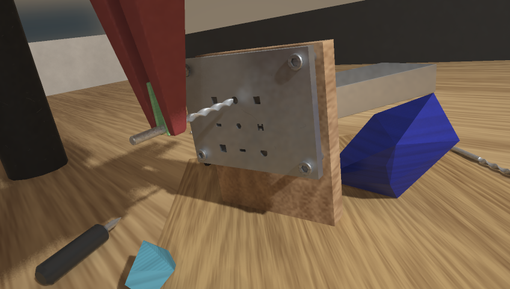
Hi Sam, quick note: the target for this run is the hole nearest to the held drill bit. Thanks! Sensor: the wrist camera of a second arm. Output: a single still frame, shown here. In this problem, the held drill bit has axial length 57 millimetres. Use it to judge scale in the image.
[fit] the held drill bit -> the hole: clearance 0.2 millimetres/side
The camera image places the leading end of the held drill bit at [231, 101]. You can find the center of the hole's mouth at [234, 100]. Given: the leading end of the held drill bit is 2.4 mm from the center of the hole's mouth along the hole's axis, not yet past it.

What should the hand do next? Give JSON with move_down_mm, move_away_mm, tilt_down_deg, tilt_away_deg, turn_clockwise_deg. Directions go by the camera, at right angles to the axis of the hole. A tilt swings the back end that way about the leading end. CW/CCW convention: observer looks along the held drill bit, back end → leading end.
{"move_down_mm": 0.1, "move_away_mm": 0.1, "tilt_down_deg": 0, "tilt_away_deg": 0, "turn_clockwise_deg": 0}

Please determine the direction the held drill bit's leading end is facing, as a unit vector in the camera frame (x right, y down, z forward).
[0.55, -0.34, 0.76]

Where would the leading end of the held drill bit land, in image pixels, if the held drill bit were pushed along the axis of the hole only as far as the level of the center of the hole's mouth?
[234, 100]

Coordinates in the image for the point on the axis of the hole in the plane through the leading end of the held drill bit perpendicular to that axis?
[231, 101]
